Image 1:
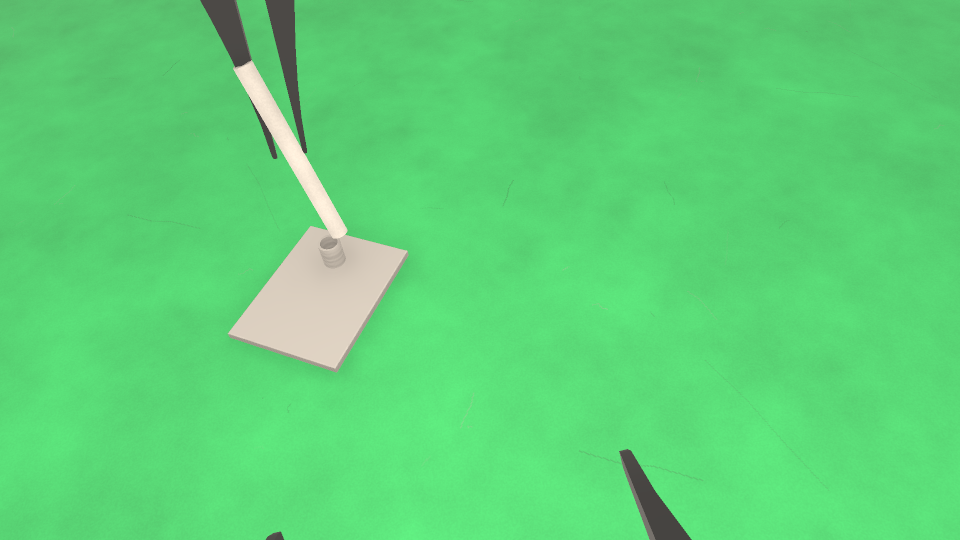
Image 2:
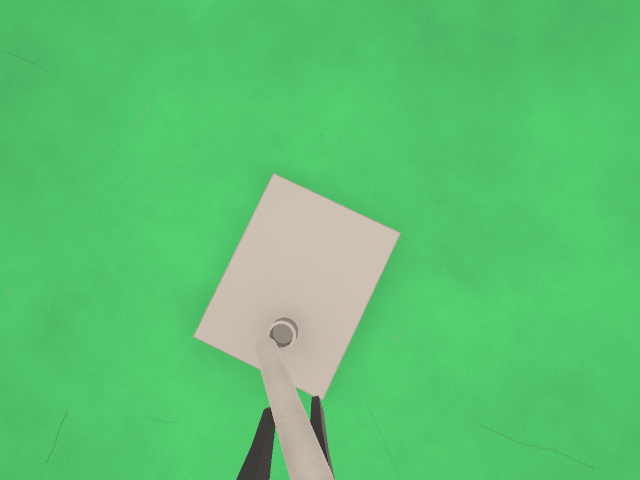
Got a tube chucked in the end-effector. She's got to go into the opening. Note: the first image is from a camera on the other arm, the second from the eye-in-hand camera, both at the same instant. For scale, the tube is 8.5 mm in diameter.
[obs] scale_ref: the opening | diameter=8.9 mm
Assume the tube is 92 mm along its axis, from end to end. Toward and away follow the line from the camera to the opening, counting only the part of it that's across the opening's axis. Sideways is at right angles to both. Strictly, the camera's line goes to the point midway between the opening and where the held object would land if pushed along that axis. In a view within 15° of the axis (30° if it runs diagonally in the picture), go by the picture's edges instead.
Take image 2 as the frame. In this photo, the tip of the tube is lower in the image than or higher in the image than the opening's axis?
Lower
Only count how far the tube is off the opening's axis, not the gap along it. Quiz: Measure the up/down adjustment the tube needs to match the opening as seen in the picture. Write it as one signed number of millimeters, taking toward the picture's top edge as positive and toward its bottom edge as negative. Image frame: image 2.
+4.5 mm
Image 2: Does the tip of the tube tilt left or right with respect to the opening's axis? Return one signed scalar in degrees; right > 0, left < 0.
-14
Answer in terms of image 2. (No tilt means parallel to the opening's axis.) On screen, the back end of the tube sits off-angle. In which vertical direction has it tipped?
Down
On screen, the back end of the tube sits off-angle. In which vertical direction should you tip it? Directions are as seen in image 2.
Up
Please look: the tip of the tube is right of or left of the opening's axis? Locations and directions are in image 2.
Left
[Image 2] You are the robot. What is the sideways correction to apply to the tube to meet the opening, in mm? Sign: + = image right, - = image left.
+5.5 mm
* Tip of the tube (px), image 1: [339, 233]
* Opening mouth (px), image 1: [328, 242]
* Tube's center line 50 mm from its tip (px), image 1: [291, 148]
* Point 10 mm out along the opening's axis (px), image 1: [323, 228]
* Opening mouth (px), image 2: [281, 335]
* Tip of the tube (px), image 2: [266, 348]
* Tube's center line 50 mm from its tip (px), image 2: [287, 409]
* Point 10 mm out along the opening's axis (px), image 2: [278, 339]
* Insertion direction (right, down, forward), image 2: [0.01, 0.08, 1.00]
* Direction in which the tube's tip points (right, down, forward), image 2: [-0.23, -0.11, 0.97]
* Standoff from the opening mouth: 1.4 mm
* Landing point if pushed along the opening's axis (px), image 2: [266, 347]
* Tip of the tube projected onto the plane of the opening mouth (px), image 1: [340, 235]
